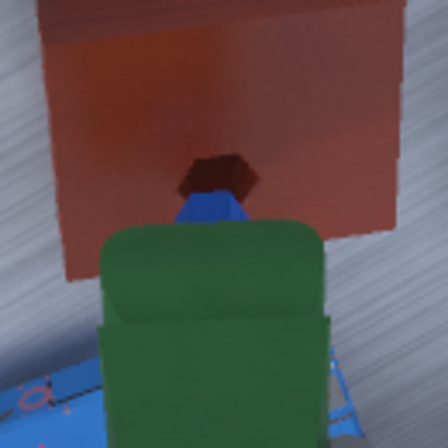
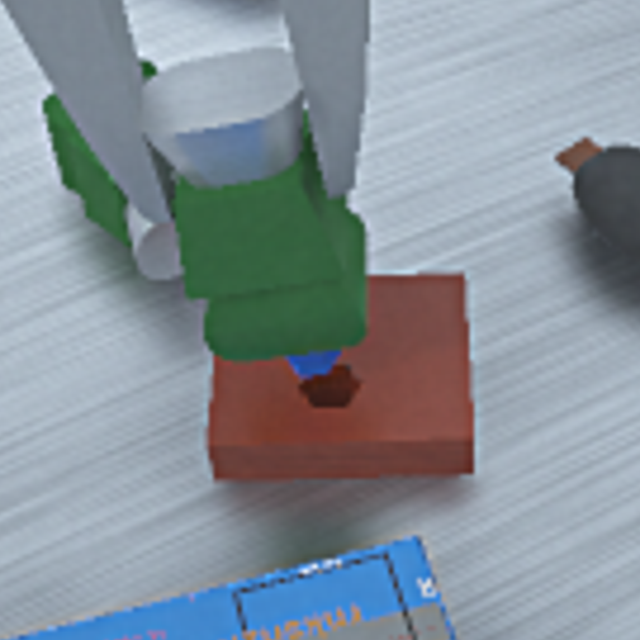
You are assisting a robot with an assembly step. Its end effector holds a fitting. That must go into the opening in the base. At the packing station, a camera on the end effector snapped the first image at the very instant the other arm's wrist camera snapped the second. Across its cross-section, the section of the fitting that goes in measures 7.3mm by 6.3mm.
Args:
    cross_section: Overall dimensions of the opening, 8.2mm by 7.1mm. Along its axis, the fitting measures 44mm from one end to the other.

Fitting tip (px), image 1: (211, 216)
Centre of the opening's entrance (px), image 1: (218, 186)

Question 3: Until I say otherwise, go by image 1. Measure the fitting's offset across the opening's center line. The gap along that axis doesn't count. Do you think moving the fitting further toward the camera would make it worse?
Yes
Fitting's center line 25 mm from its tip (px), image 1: (217, 423)
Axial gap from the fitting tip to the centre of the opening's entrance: 4.9 mm
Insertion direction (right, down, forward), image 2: [-0.06, 0.59, 0.80]
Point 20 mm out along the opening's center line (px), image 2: (319, 279)
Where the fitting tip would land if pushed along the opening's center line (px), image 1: (202, 184)

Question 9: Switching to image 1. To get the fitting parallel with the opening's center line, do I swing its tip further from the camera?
No
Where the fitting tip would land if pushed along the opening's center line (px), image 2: (317, 381)
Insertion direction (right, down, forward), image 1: [-0.22, -0.48, 0.85]
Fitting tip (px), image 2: (314, 357)

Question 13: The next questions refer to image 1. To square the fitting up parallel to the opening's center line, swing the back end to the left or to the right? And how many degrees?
Right, 9°
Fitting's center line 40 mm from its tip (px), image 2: (227, 119)
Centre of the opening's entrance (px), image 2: (329, 384)
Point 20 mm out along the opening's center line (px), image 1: (262, 334)
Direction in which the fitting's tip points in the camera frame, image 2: [0.10, 0.59, 0.80]

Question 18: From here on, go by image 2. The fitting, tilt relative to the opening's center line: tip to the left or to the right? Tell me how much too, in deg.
Right, 9°
